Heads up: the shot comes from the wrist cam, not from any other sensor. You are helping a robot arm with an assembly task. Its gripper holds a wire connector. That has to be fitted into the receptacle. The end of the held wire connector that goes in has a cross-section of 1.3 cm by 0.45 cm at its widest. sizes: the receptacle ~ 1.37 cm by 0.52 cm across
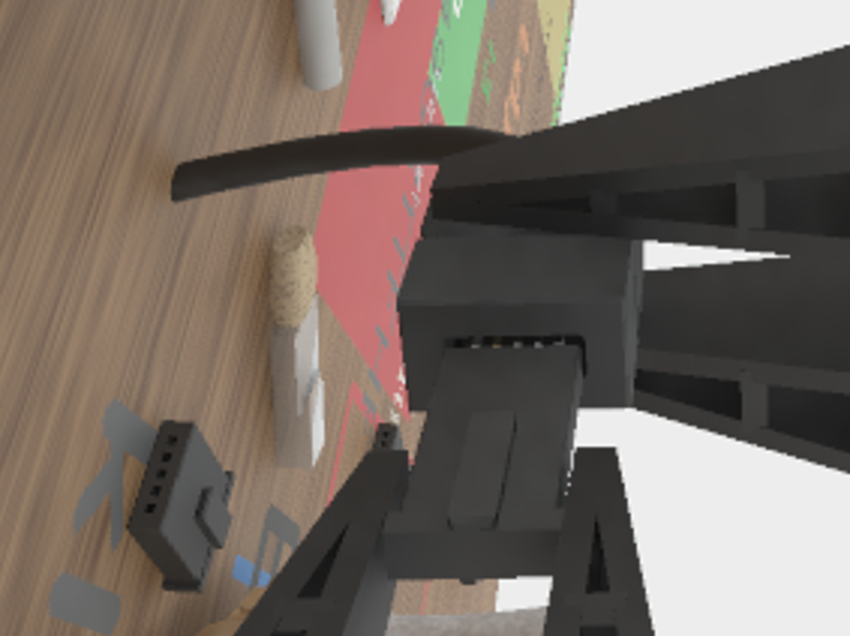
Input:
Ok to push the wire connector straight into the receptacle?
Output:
Yes. It's lined up and straight, so push it straight in.
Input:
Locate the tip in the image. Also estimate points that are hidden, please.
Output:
(513,363)
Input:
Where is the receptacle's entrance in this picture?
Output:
(514,358)
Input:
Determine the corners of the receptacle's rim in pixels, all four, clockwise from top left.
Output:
(441,337), (584,334), (587,378), (446,381)
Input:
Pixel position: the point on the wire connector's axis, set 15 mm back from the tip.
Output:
(487,490)
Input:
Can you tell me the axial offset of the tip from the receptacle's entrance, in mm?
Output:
1
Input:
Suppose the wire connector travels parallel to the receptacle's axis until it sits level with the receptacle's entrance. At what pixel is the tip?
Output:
(514,358)
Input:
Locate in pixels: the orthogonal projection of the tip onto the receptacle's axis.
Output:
(513,363)
